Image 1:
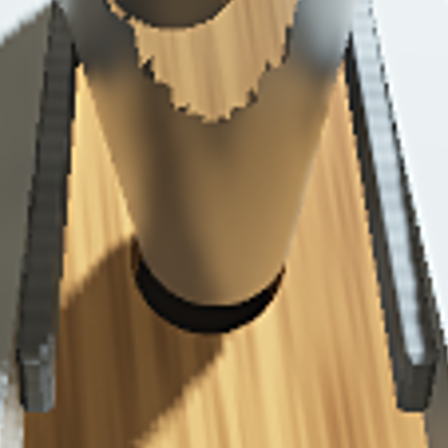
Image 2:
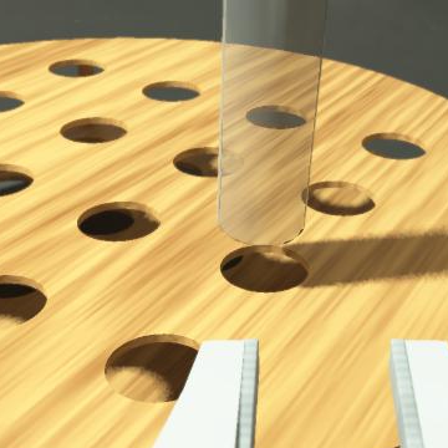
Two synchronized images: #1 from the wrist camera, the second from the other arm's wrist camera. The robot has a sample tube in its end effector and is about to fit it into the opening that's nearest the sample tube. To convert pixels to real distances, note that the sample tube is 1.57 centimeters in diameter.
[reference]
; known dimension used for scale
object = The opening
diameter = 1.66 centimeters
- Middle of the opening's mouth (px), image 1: (208, 253)
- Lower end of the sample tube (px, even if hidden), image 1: (214, 226)
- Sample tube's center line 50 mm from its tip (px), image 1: (211, 89)
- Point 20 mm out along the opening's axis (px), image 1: (214, 216)
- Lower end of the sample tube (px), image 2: (260, 225)
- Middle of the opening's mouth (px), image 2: (264, 267)
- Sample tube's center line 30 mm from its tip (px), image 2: (272, 60)
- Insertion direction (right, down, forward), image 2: [-0.05, 0.83, 0.56]
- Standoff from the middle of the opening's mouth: 9.3 mm
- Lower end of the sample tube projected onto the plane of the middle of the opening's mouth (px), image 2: (259, 269)
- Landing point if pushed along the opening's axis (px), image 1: (211, 242)
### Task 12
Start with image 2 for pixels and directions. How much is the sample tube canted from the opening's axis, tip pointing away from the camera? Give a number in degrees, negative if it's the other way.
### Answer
+1
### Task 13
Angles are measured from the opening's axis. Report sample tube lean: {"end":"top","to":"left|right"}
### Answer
{"end":"top","to":"right"}
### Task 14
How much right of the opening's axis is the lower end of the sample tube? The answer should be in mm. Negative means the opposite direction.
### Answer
-1.0
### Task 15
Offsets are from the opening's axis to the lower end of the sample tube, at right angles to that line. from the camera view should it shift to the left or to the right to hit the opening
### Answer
to the right
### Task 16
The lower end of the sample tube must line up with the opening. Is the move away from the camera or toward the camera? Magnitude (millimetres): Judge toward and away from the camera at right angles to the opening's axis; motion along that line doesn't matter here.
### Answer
Away, 0.7 mm
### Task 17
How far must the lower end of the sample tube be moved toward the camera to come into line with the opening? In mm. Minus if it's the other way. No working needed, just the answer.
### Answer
-0.7
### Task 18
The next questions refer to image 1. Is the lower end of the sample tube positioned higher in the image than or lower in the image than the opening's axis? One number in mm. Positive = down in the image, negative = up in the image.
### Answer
-1.1
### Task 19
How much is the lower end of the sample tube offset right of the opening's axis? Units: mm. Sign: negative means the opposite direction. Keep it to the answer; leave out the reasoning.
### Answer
+0.4
